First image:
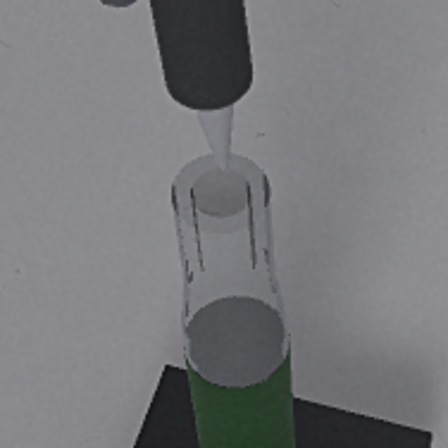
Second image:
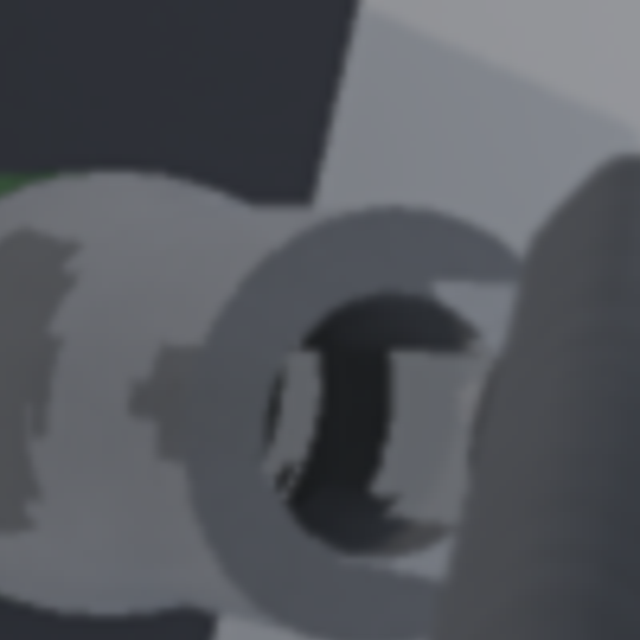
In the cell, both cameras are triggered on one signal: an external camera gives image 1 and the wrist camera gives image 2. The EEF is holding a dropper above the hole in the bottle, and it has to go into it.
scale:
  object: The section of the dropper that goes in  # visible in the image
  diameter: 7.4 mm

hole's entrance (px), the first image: (220, 192)
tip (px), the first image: (223, 167)
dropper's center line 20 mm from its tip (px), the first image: (209, 80)
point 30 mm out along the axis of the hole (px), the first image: (207, 71)
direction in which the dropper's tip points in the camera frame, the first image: [0.04, 0.53, 0.85]
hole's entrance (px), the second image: (388, 424)
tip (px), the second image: (476, 401)
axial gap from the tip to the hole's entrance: 7.9 mm
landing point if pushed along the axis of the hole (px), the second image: (408, 394)
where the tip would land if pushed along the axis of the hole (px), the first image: (226, 197)
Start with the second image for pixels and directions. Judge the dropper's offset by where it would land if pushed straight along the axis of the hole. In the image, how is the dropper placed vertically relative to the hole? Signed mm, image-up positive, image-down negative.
+1.1 mm
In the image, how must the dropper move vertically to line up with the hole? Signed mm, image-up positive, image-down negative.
-1.1 mm
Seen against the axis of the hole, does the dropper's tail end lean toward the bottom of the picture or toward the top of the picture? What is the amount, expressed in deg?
3° down
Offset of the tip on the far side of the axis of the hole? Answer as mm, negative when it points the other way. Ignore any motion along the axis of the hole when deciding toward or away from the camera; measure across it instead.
+0.6
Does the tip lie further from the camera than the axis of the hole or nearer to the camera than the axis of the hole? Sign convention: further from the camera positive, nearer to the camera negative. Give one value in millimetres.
+0.6
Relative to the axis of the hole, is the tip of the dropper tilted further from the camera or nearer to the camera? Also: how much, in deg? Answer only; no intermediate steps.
2° further
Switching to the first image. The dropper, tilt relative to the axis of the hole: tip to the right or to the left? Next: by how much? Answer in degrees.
2° right
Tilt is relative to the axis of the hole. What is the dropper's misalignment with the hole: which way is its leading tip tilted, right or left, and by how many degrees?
Right, 2 degrees
